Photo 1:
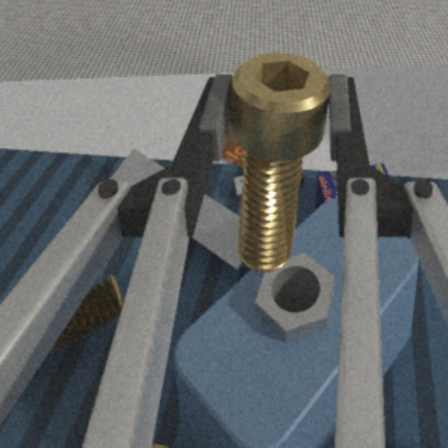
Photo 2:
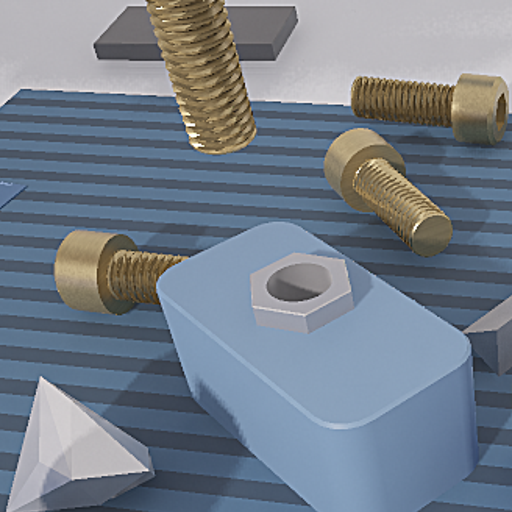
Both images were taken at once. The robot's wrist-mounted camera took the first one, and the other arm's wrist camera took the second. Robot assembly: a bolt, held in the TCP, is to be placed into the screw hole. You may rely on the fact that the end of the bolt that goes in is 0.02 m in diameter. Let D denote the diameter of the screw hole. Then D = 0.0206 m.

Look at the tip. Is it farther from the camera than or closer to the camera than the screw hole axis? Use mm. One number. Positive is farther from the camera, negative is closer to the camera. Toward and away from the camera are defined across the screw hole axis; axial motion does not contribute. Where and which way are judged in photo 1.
-16.6

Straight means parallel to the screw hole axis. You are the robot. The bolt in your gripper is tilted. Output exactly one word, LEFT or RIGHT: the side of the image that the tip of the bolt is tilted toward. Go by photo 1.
LEFT

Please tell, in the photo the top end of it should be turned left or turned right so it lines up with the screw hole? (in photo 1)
left
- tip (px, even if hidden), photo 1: (264, 248)
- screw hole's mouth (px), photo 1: (295, 288)
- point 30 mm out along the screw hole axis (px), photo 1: (296, 234)
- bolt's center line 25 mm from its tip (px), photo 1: (270, 194)
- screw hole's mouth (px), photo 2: (299, 282)
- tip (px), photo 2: (223, 136)
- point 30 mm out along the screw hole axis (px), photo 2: (281, 196)
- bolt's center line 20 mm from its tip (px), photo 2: (205, 72)
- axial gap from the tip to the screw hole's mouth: 42.6 mm
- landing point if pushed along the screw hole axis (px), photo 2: (254, 261)
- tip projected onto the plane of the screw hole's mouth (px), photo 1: (266, 330)

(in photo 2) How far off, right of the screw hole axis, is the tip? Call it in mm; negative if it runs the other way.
-12.2

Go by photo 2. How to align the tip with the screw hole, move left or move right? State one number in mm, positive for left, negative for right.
-12.2
